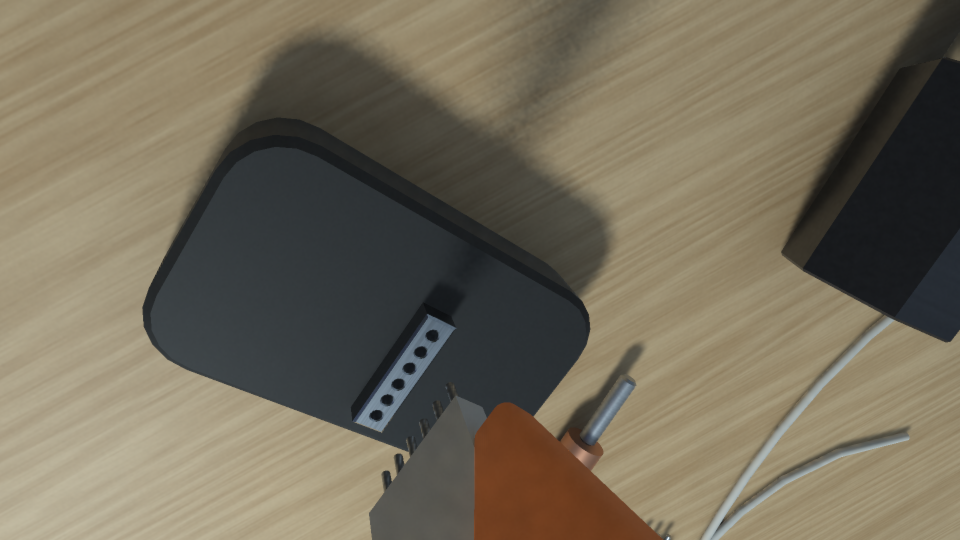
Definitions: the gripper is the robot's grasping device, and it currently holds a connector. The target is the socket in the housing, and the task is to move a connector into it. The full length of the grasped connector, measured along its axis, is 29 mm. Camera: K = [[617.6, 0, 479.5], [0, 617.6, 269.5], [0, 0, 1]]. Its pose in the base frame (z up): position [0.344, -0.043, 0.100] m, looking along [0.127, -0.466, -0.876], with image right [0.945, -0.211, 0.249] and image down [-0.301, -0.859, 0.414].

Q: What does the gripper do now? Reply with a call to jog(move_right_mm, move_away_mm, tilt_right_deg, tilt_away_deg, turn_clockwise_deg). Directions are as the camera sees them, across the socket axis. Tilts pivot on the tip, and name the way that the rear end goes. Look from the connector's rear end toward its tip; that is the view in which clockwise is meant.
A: jog(0.1, 0.0, 0, 0, 0)
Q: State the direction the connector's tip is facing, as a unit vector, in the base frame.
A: [0.00, 0.00, -1.00]
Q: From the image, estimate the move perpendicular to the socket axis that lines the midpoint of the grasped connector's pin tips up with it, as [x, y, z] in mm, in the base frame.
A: [0.1, 0.0, 0.0]
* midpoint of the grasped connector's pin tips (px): x=417, y=430
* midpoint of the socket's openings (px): x=404, y=376
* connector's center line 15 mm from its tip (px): x=436, y=507
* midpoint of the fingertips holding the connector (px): x=438, y=513
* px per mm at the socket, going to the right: 6.1
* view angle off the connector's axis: 40°
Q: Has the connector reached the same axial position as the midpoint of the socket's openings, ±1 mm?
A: no
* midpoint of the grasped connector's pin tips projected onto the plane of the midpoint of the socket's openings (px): x=403, y=376
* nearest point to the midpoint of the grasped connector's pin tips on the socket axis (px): x=417, y=430
